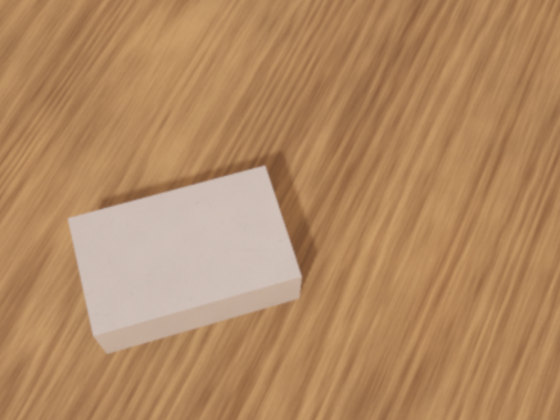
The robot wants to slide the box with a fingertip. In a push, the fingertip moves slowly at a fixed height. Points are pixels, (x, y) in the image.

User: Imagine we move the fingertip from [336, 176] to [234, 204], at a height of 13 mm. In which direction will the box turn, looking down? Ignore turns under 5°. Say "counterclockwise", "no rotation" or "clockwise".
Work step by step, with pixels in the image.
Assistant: In the image, it goes mostly left.
The center of mass is at [186, 259].
The push's line passes above the center of mass.
Pushing left, above the center of mass, turns it counterclockwise.
Answer: counterclockwise
